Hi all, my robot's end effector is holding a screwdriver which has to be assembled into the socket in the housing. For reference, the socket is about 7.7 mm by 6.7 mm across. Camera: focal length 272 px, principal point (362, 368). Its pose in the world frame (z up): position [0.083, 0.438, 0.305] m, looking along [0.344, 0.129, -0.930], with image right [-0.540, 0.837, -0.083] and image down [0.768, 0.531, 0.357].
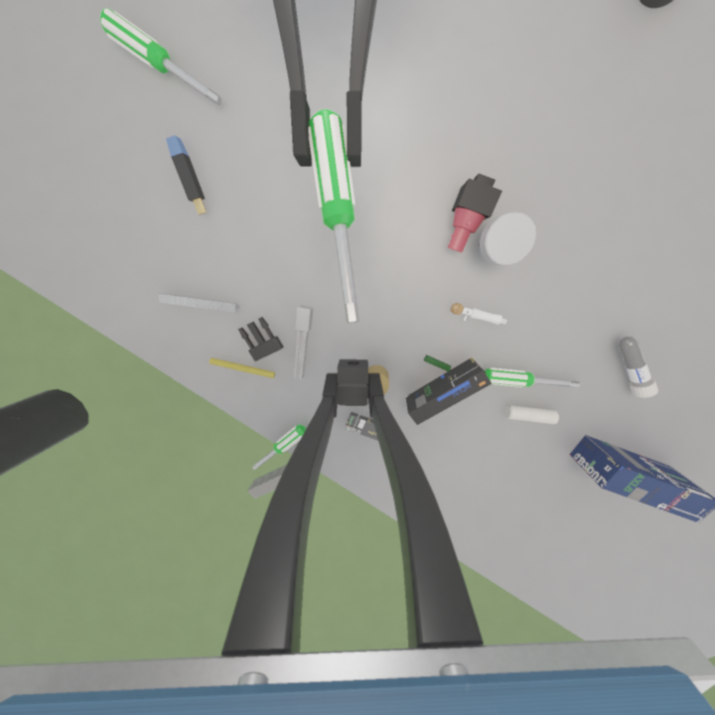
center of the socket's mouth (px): (353, 363)
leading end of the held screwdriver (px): (353, 322)
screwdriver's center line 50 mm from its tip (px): (340, 227)
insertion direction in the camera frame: [-0.01, 0.95, 0.32]
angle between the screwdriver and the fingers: 14°
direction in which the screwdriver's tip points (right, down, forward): [0.14, 0.98, 0.12]
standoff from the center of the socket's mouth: 24 mm
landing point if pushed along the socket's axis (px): (353, 363)
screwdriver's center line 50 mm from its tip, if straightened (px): (353, 220)

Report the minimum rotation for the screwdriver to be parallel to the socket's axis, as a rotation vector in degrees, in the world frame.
[-5, 9, -9]

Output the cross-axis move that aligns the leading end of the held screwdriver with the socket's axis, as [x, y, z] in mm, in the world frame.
[0.0, 0.0, -0.1]

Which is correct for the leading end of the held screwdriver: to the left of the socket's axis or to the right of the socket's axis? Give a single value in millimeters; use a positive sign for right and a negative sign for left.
0

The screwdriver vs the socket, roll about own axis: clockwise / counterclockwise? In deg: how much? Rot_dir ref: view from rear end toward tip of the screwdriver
Can't tell exactly from this view: probably between 17° clockwise and 19° counterclockwise. I'd look again from closer, or from another side.

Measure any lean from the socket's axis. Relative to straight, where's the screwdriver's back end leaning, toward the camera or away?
It's leaning away from the camera.

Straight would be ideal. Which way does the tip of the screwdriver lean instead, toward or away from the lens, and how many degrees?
Toward the lens, 12°

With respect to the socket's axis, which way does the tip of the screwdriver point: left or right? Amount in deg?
right, 8°

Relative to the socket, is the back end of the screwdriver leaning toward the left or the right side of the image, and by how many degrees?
Toward the left side, 8 degrees
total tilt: 14°
